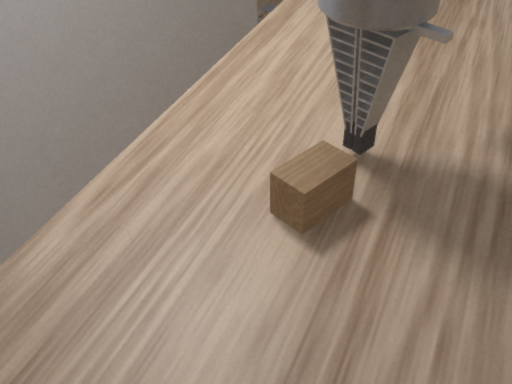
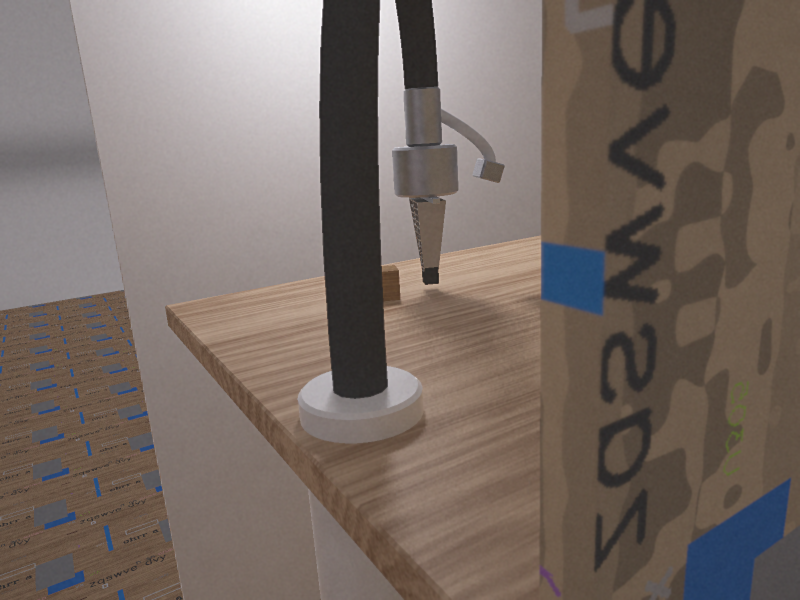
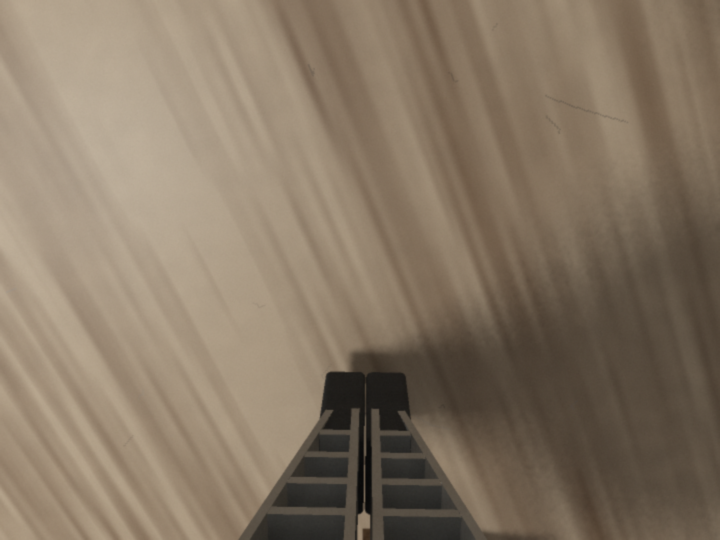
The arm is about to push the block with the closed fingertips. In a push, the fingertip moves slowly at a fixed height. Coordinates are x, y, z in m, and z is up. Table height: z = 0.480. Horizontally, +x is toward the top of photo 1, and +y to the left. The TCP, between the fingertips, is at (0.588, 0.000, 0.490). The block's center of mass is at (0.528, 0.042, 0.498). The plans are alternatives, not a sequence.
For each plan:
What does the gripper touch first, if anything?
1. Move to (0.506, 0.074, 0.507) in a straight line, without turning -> The block
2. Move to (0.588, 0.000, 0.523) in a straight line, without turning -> Nothing
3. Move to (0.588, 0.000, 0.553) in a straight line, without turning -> Nothing
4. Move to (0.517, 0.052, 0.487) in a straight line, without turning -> The block
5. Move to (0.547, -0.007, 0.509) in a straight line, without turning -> Nothing
